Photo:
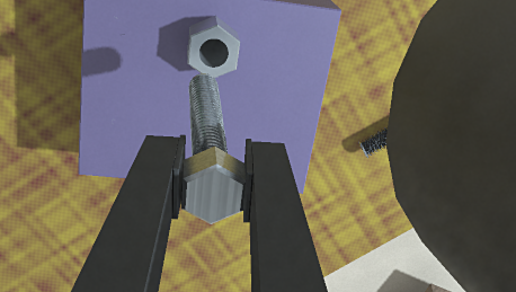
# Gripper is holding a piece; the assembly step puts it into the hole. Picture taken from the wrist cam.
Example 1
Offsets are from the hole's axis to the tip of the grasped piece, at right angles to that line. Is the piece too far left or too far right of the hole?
left
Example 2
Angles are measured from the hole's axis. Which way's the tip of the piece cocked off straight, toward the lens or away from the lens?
Toward
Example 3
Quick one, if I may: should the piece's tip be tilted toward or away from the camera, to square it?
Away
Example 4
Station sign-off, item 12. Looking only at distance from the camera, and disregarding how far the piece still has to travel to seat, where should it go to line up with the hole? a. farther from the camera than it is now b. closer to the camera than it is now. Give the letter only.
b
